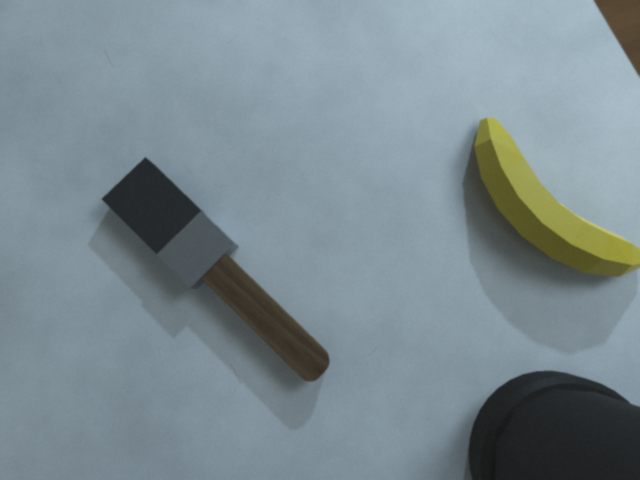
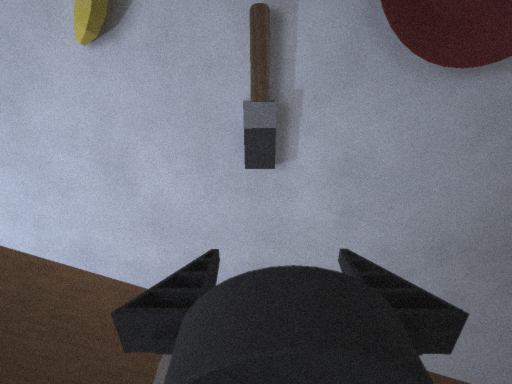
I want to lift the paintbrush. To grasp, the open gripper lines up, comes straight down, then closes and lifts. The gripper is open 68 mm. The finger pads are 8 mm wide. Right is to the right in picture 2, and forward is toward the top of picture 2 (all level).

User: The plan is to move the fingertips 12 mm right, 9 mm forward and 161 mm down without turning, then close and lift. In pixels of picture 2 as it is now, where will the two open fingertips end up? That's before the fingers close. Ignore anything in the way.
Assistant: (250, 154) and (312, 153)

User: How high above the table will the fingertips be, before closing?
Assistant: 8 mm

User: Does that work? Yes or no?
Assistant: No

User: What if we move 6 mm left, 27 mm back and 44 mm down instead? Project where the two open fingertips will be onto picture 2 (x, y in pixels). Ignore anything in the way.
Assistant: (221, 246) and (310, 245)

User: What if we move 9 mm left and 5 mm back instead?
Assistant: (204, 261) and (321, 261)
